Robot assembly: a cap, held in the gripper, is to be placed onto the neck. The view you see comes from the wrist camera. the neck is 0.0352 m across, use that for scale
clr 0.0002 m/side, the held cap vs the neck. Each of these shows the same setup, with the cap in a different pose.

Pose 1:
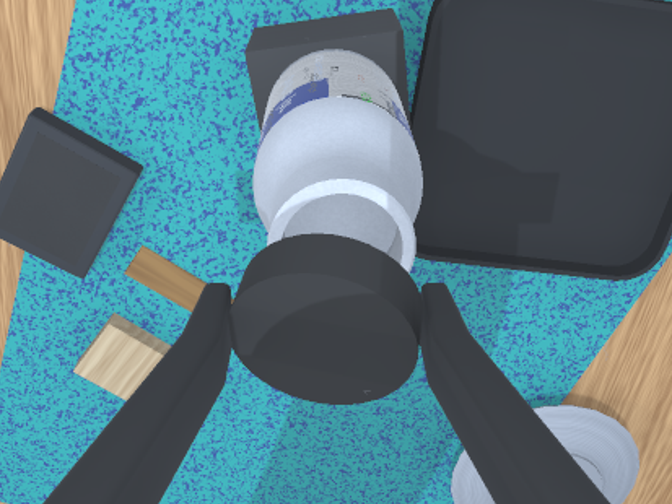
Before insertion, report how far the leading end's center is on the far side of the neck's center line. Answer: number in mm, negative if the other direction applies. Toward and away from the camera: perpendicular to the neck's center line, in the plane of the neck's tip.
+0.9
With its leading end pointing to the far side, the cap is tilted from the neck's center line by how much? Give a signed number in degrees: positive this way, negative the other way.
-14
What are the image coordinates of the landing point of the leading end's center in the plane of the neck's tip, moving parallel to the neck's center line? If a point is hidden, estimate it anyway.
(330, 255)

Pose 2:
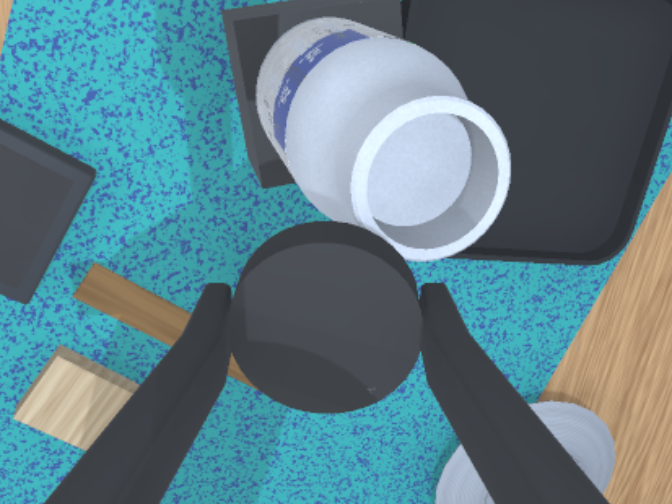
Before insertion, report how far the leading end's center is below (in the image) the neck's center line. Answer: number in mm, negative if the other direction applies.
+23.4
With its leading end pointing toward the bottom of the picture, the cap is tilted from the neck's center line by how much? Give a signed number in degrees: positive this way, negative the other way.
-1
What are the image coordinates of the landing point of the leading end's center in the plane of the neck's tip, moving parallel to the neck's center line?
(322, 297)

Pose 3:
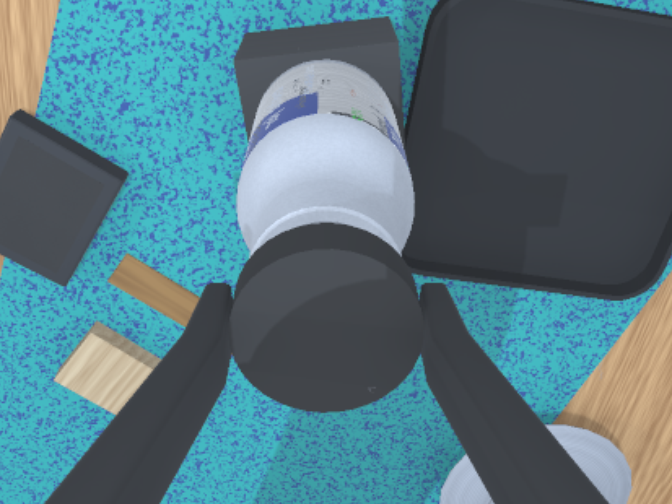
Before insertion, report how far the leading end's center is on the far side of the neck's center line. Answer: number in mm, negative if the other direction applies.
0.0
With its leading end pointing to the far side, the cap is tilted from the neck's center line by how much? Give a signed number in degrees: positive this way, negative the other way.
0
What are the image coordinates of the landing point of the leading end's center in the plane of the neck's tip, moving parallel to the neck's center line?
(326, 280)

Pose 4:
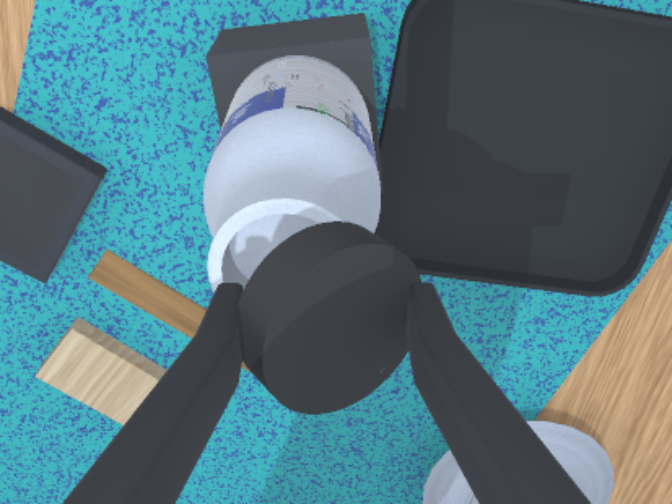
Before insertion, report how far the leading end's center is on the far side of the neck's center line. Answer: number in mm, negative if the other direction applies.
+0.3
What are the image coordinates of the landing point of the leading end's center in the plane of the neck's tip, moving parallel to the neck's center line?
(317, 276)

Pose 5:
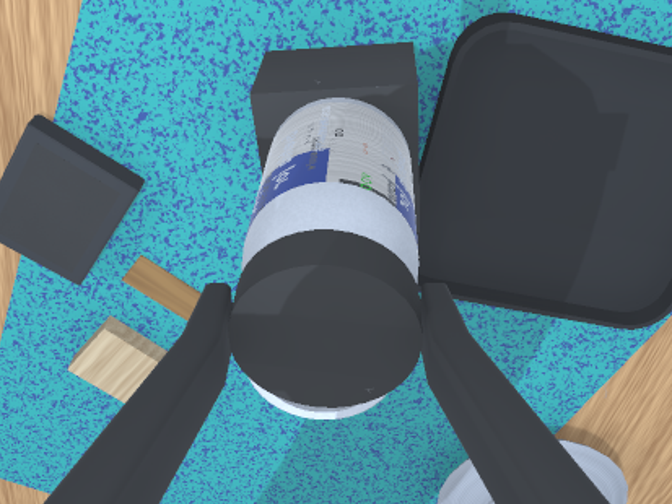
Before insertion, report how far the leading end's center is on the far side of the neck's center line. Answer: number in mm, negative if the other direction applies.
-18.8
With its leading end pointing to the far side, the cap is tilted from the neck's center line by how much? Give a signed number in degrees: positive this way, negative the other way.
-4
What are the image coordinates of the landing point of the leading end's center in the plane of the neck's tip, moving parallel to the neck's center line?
(328, 301)

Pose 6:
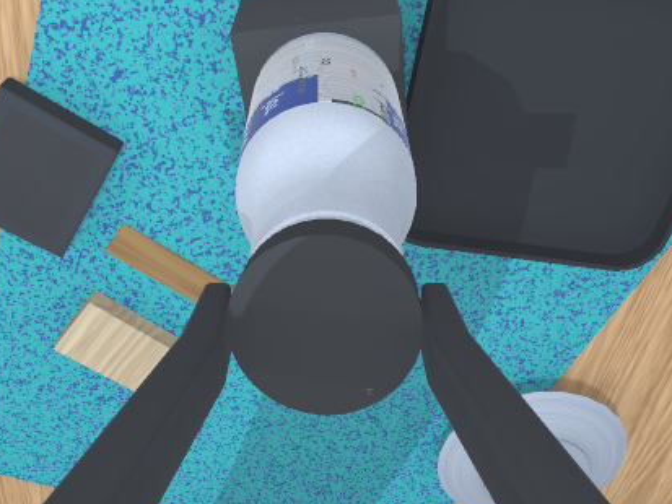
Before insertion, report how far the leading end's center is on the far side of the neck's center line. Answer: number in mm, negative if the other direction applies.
0.0
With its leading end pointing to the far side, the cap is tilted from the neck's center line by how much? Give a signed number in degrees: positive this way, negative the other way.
+14
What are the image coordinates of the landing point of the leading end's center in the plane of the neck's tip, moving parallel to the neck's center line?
(327, 283)

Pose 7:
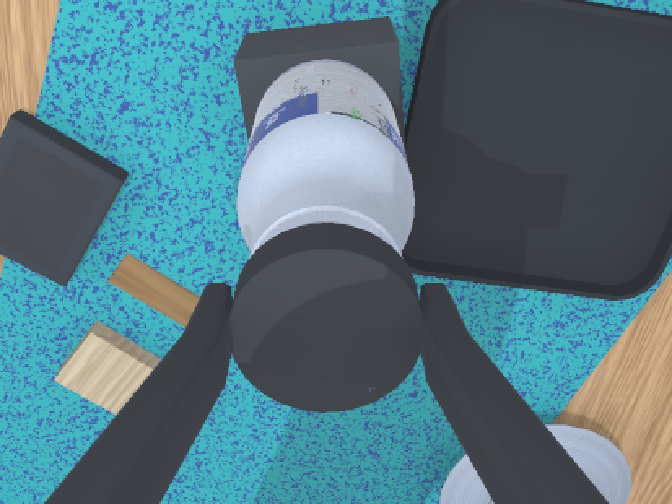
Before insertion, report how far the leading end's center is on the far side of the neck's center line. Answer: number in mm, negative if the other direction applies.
0.0
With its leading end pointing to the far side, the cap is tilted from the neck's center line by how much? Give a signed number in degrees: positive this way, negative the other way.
0
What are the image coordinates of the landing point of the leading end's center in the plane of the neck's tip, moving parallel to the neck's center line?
(326, 280)

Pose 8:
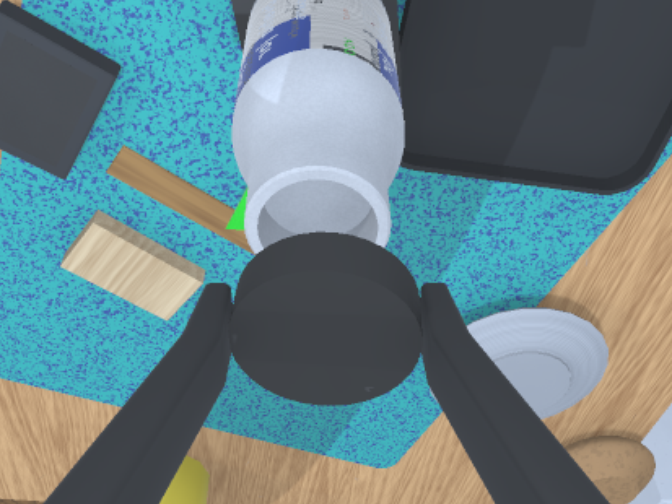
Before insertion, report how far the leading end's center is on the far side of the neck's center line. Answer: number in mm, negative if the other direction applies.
-2.6
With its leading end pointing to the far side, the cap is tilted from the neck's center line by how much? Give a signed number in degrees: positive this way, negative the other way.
+1
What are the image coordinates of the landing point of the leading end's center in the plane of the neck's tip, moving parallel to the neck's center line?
(327, 221)
